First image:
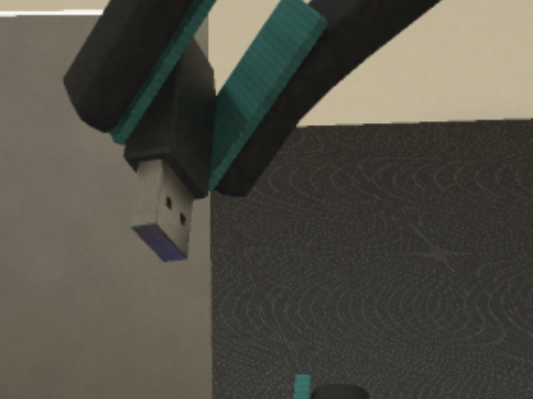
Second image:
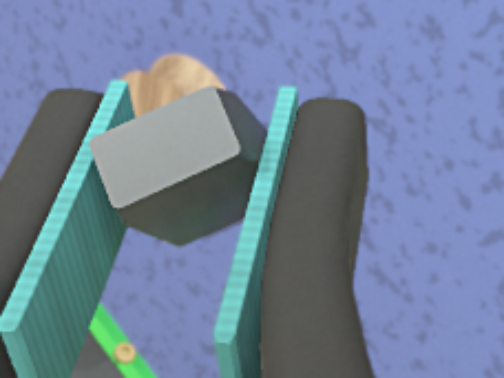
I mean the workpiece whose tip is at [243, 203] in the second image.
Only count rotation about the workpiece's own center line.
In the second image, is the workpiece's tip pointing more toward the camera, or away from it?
away
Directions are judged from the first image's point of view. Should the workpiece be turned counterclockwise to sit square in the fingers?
yes
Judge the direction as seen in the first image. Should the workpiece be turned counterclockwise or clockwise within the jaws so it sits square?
counterclockwise
